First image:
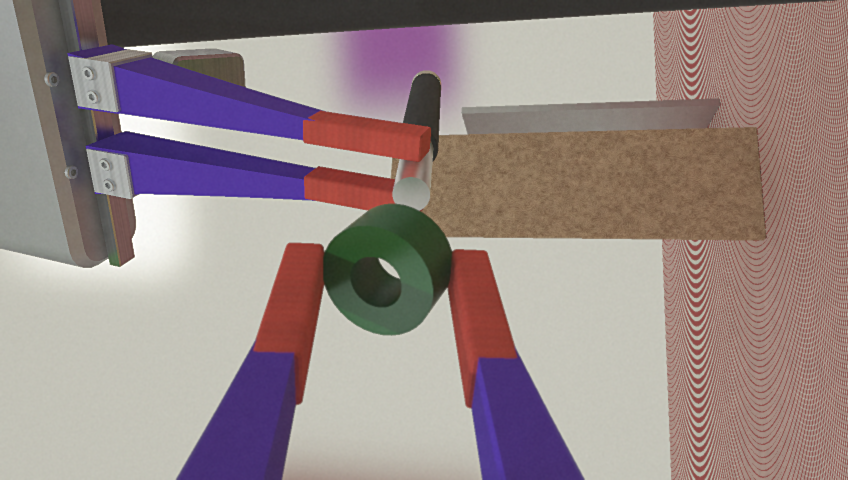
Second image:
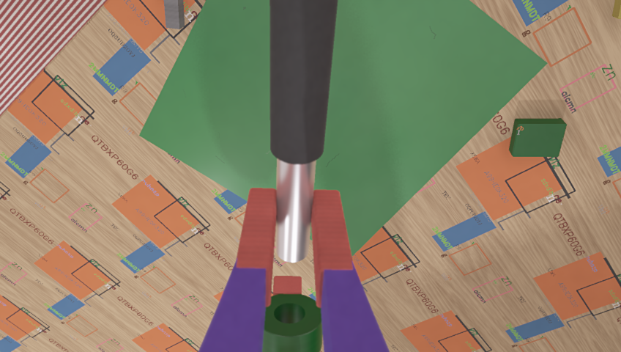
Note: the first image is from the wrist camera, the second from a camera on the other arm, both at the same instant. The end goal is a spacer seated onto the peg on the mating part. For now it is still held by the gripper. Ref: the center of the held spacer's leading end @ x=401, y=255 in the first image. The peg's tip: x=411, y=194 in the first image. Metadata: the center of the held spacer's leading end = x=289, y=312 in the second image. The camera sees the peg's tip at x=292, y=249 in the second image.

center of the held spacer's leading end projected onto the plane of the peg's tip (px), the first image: x=410, y=194
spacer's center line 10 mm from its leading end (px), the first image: x=384, y=273
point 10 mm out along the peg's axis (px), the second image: x=291, y=267
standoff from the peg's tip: 38.9 mm

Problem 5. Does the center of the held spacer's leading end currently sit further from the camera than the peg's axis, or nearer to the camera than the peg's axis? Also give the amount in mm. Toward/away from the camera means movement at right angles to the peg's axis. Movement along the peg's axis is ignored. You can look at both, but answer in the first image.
0.0 mm

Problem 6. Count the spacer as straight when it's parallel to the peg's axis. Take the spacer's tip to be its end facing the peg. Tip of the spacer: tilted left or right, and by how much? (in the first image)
Right by 19°

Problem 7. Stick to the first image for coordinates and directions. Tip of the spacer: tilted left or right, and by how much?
Right by 19°
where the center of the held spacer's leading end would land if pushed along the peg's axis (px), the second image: x=292, y=250
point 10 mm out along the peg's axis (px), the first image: x=409, y=208
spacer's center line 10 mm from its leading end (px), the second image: x=289, y=332
